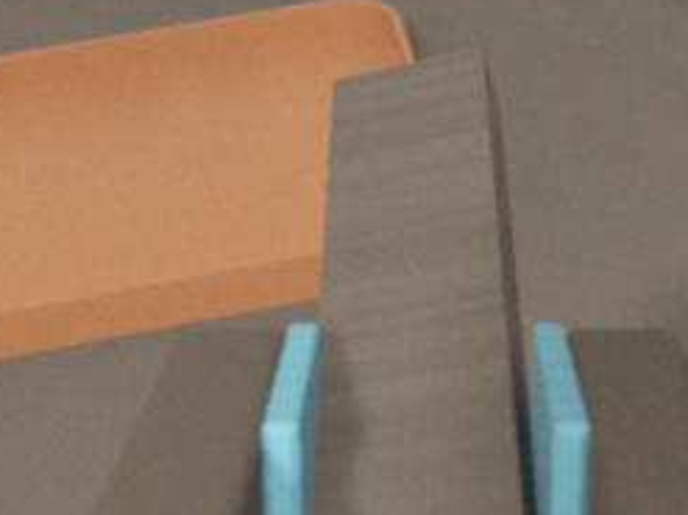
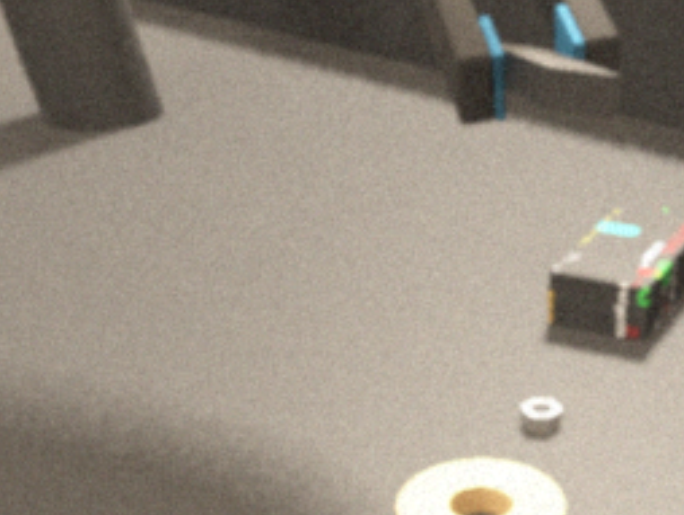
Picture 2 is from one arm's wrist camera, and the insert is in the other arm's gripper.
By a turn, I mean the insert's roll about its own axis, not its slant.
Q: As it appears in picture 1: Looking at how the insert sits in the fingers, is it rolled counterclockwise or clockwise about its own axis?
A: counterclockwise
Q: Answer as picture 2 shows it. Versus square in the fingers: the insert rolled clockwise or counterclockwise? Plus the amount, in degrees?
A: clockwise, 15 degrees
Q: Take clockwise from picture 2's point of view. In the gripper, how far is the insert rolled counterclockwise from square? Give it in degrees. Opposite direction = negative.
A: -15
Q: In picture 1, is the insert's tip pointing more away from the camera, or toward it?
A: away
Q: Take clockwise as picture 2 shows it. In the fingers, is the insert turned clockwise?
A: yes
